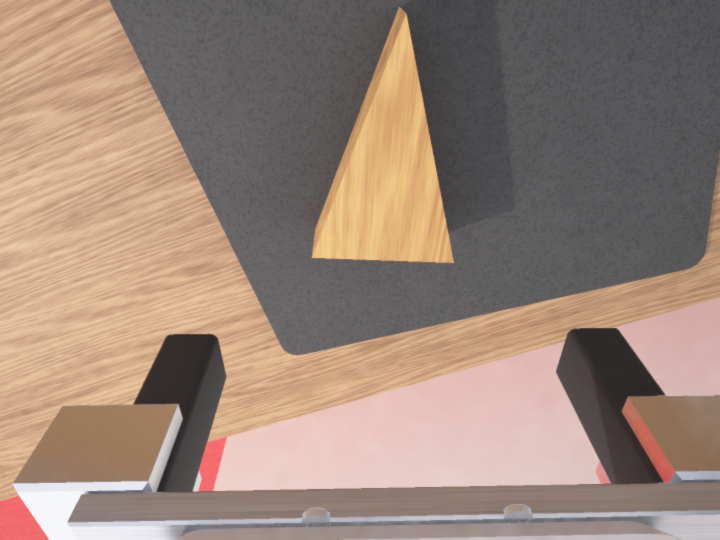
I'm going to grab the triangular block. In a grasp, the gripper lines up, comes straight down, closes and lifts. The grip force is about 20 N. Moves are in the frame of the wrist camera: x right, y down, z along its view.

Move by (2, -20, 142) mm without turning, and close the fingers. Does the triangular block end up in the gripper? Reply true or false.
false

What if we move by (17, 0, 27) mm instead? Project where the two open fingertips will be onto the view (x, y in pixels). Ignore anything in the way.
(298, 341) and (577, 337)
